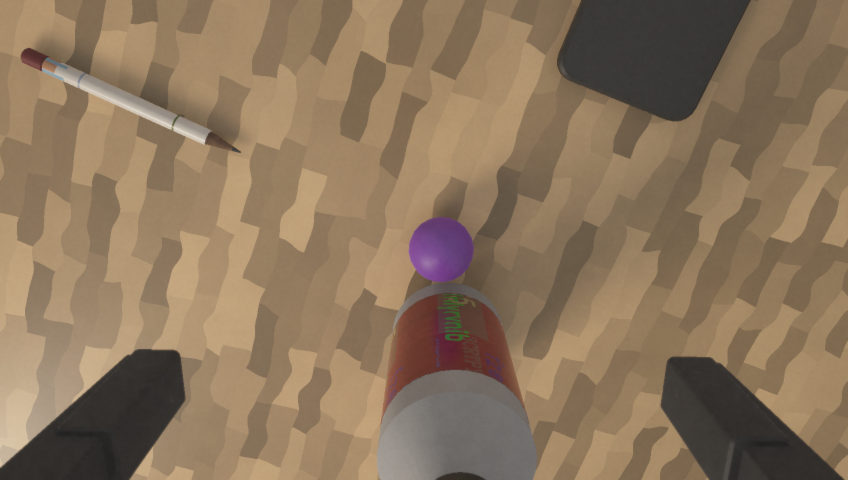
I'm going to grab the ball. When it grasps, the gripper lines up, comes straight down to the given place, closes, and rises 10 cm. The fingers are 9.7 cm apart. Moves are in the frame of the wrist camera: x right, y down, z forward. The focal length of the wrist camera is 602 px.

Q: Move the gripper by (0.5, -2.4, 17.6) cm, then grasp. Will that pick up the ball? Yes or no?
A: Yes

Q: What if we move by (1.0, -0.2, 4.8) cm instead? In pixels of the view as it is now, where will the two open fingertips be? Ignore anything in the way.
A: (288, 330) and (630, 335)

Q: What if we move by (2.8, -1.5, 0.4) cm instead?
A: (325, 300) and (791, 306)

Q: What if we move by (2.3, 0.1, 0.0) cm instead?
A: (297, 379) and (776, 385)

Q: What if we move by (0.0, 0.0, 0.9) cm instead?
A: (200, 366) and (645, 372)

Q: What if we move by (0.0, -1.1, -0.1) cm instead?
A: (181, 323) and (664, 329)

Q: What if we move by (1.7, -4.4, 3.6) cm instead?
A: (302, 178) and (671, 183)
